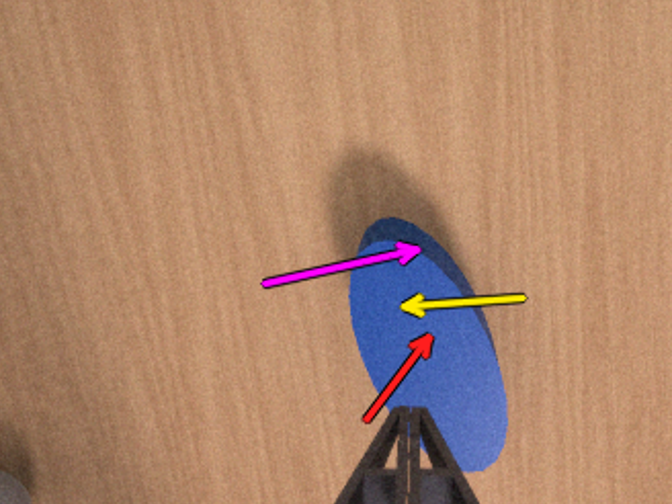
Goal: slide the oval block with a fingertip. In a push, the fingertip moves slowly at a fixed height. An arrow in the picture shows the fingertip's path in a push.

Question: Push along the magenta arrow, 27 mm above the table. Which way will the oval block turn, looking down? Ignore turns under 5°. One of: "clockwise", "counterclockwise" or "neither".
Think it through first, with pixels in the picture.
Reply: The push goes from (265, 283) to (416, 249).
In the picture, it goes mostly right.
The center of mass is at (430, 343). Projected to the push's height, it's at (430, 350).
The push's line passes above the center of mass.
Pushing right, above the center of mass, turns it clockwise.
Answer: clockwise
